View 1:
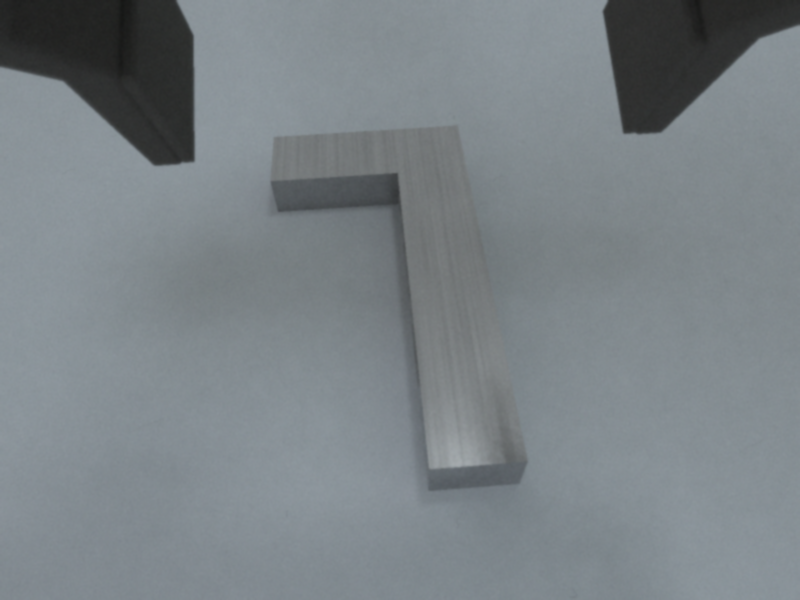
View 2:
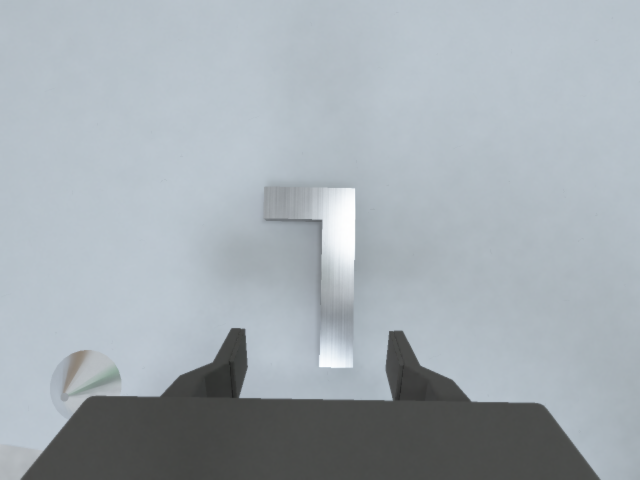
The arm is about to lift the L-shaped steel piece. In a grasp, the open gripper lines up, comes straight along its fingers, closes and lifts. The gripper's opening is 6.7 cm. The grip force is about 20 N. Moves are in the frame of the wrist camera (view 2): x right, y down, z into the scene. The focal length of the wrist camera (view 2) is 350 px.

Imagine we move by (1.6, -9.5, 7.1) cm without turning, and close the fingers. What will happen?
The fingers miss it, and close on air.

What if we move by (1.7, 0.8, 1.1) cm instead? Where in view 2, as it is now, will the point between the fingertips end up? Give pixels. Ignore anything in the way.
(351, 358)

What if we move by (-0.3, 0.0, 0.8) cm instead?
(311, 344)
